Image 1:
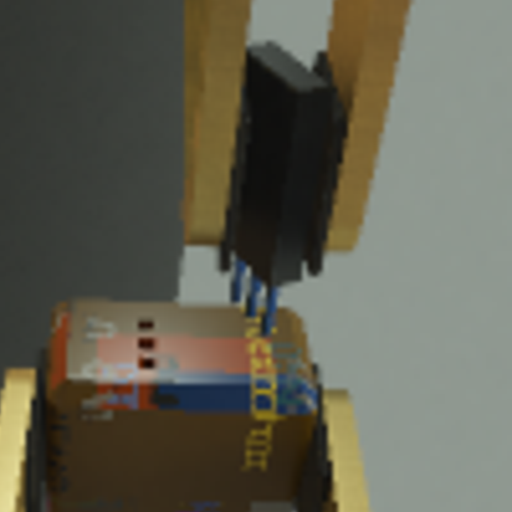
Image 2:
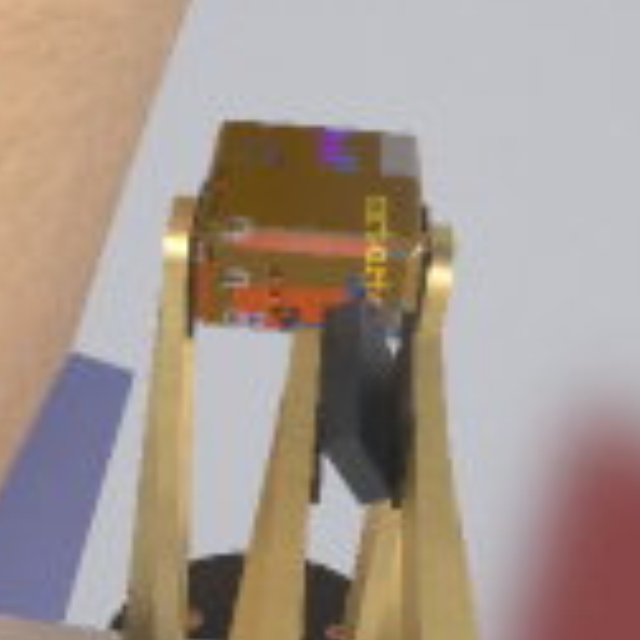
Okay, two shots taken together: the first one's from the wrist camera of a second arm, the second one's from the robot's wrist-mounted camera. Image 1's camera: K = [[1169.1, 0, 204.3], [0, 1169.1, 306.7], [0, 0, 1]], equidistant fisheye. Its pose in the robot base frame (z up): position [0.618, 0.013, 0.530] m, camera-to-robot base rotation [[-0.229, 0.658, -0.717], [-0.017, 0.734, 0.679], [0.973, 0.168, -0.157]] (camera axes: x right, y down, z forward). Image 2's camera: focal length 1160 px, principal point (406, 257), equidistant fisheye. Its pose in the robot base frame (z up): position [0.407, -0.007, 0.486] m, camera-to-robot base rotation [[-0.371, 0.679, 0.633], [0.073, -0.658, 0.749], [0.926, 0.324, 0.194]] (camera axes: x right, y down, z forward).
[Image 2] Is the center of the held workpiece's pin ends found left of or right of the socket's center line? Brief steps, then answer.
Tip at (364, 290), socket at (274, 294)
Gap along the axis ≈ 1.8 mm
Pushed straight in, it lands at (364, 281)
Its miss has a component of 89.0 px right
Scale that way ≈ 7.05 px/mm
Offset = 89.0 / 7.05 = 12.6 mm
So: right
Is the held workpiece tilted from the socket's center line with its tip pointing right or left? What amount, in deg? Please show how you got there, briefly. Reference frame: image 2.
Tip at (364, 290)
30 mm back along its center line: (359, 447)
If it were straight, that would be at (359, 447)
The difference has a component of 0.0 px right
At about 8.3 px/mm, that's 0.0 / 8.3 = 0.0 mm
Its rear end leans asin(0.0 / 30) = 0° that way
So: 0°
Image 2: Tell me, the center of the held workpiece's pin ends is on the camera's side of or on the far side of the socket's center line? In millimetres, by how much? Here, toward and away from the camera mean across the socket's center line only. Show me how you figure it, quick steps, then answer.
Image 2: tip at (364, 290), socket at (274, 294)
Image 1: tip at (250, 316), socket at (146, 343)
Let g be the gap along the axis, d the offset away from image 2's camera, and s the offset to the right in image 2
s ≈ 12.6 mm
In image 2 it looks -2.2 mm out along the axis: 0.64 g + 0.76 d - 0.05 s = -2.2
In image 1 it looks 4.3 mm out along the axis: 0.76 g - 0.65 d + 0.04 s = 4.3
Solving: g = 1.9 mm, d = -3.6 mm
So: camera's side, 3.6 mm
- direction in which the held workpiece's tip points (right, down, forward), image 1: [-0.09, 0.78, 0.62]
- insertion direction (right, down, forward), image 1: [-0.09, 0.78, 0.62]
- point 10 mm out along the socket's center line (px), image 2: (268, 341)
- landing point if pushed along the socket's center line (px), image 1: (248, 328)
